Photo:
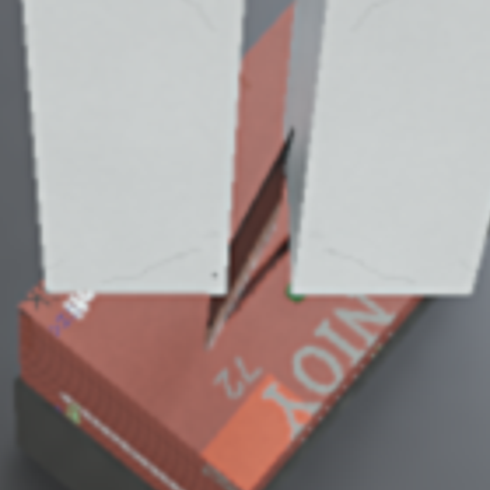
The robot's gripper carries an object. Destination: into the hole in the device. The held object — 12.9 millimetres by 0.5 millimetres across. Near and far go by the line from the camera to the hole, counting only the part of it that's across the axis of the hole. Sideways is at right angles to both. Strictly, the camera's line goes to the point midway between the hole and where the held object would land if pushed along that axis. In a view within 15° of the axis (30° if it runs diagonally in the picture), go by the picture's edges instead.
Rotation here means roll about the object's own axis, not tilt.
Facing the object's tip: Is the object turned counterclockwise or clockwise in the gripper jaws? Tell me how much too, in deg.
28° counterclockwise
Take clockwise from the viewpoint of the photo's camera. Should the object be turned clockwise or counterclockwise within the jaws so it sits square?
counterclockwise
